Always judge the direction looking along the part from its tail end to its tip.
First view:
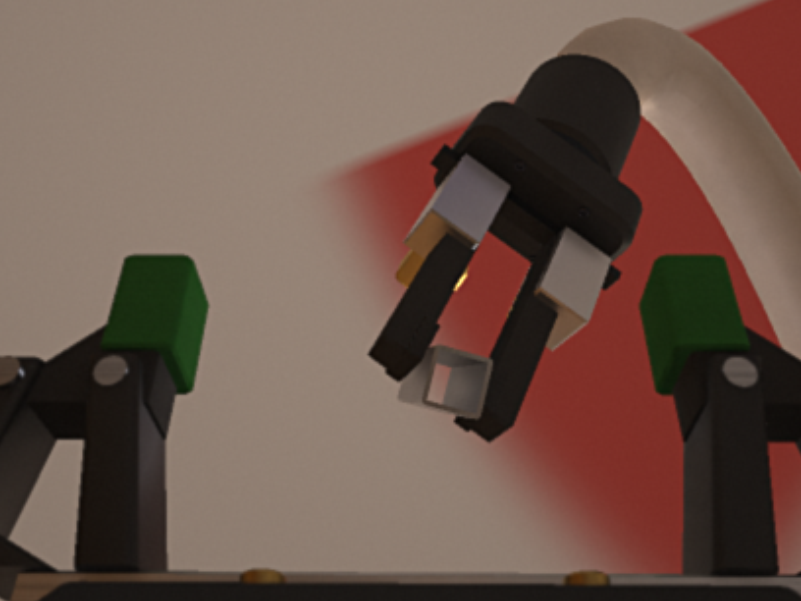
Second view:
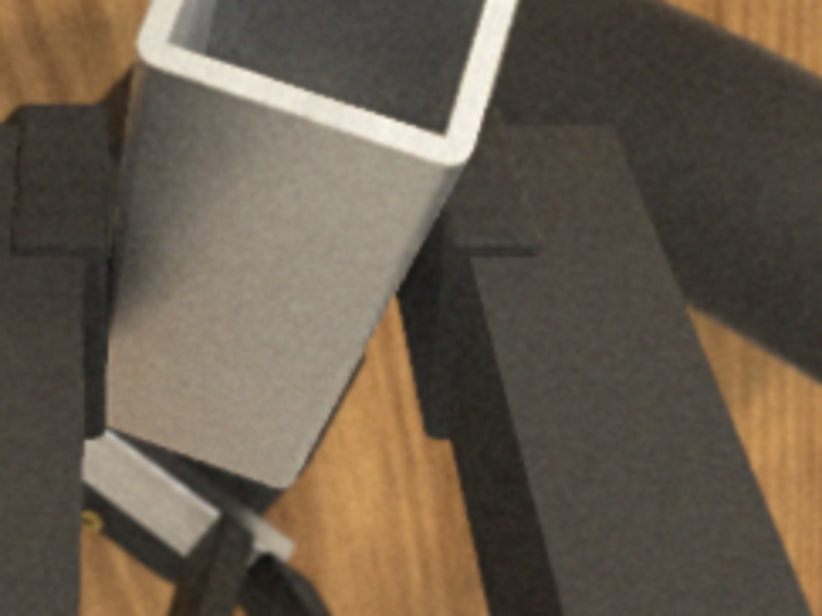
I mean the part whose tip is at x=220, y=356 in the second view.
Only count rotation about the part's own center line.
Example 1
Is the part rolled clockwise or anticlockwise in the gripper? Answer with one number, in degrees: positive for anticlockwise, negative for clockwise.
-19.5
